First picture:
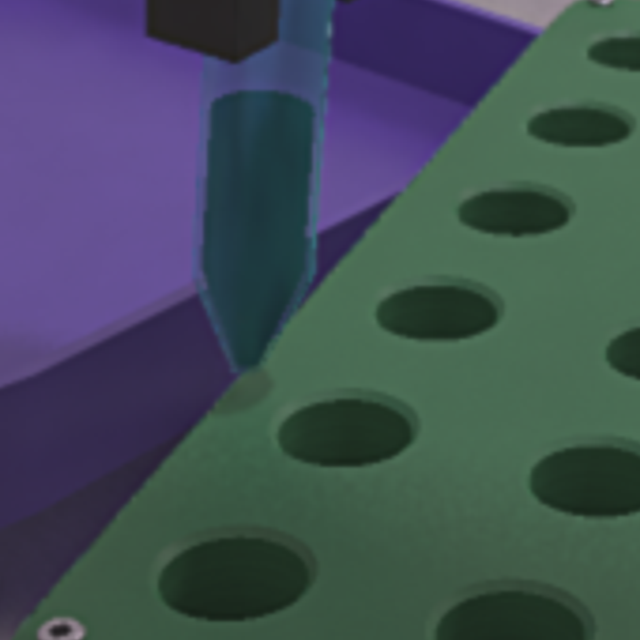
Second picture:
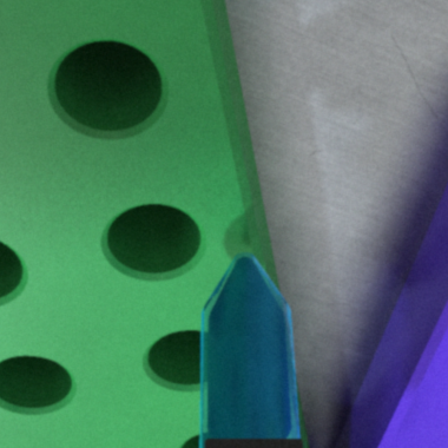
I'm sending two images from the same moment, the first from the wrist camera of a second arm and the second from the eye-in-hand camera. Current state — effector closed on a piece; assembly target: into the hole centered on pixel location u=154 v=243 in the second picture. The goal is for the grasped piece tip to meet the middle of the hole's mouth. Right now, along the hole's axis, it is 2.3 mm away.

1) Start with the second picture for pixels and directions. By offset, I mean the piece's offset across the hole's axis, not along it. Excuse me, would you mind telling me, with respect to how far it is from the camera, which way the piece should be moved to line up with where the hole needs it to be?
Nearer the camera
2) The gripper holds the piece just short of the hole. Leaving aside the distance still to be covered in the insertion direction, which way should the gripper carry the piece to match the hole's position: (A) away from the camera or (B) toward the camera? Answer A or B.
B
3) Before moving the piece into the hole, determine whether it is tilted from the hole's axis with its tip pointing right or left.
Right
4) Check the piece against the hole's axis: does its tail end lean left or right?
Left
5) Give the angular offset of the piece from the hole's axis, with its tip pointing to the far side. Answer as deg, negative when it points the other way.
-1
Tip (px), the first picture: (246,367)
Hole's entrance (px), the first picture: (345,426)
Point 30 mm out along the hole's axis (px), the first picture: (349,164)
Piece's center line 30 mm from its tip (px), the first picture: (262,109)
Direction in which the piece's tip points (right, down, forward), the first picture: [-0.12, 0.94, 0.32]
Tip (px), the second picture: (244,259)
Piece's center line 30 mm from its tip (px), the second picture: (249,428)
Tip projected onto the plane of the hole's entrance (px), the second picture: (243,248)
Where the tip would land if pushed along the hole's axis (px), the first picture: (246,386)
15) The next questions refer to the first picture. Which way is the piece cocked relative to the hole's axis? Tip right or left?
Left
